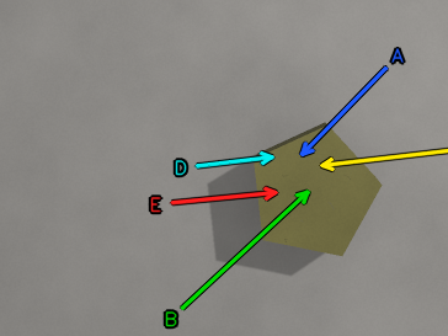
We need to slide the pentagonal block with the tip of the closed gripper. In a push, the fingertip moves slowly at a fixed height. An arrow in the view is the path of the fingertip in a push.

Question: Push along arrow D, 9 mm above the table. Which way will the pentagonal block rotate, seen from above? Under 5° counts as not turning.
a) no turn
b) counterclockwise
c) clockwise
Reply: c

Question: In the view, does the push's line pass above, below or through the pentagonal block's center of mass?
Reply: Above it

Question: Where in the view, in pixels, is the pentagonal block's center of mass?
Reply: (313, 188)

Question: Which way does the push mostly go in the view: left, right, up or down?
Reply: right

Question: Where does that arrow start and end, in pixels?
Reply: From (197, 166) to (271, 157)
